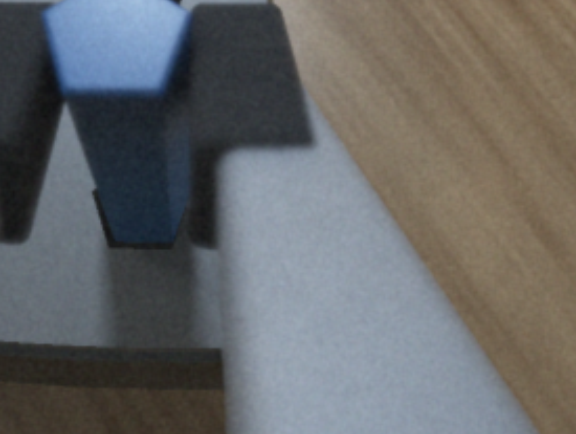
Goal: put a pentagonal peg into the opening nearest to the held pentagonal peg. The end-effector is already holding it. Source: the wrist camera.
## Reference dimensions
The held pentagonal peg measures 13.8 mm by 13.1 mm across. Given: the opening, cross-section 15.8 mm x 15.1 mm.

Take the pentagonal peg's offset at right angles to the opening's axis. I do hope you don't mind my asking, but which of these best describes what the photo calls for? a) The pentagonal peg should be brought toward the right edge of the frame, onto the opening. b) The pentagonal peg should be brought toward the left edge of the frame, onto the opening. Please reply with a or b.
b
